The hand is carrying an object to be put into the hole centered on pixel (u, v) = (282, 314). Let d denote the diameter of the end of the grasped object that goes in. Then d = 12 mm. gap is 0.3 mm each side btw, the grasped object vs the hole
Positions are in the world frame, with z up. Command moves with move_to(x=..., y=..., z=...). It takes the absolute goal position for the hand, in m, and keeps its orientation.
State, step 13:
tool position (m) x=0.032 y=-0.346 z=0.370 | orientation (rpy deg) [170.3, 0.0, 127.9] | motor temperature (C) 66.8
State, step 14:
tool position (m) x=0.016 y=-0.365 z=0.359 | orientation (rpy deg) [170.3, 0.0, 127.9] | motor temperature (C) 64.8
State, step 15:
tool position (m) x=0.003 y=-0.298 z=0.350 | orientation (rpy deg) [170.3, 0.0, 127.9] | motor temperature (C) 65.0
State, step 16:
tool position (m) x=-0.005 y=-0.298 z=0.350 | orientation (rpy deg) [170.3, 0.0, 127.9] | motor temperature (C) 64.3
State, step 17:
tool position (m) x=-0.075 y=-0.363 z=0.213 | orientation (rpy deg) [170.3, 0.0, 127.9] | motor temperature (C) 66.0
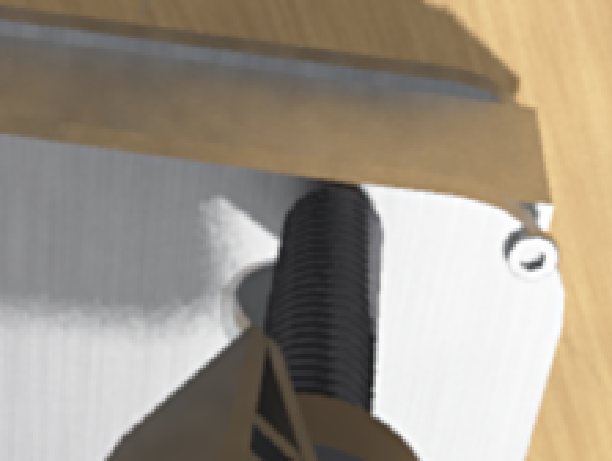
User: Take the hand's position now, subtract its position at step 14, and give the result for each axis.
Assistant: x=-0.091 y=0.002 z=-0.146
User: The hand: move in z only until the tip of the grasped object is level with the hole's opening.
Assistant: move_to(x=-0.075, y=-0.363, z=0.211)
